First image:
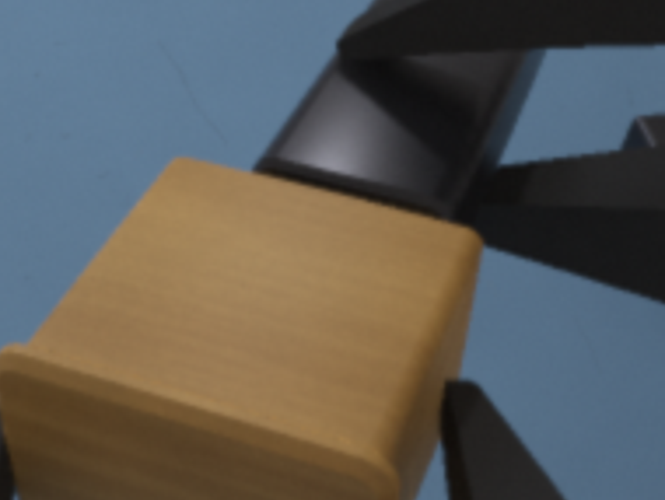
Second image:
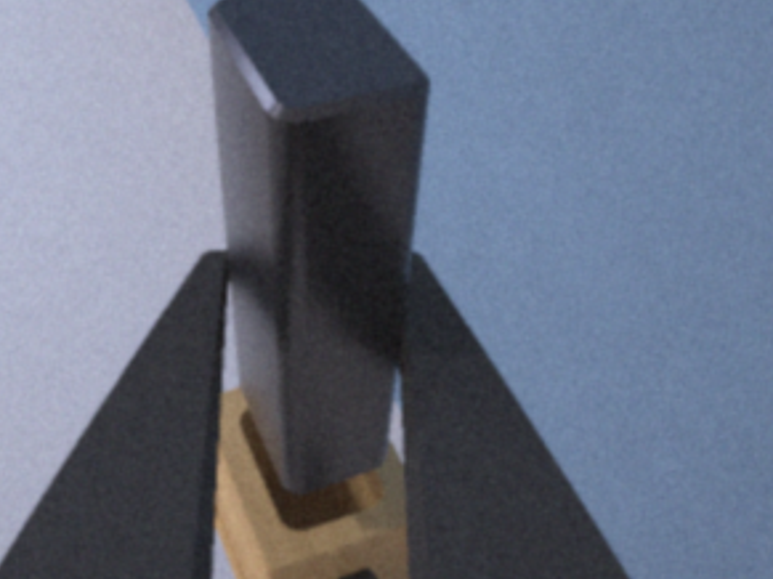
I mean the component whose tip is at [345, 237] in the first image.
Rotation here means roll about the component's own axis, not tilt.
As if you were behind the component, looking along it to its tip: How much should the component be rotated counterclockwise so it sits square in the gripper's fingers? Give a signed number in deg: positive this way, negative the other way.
-21.8
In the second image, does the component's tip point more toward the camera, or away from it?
Away
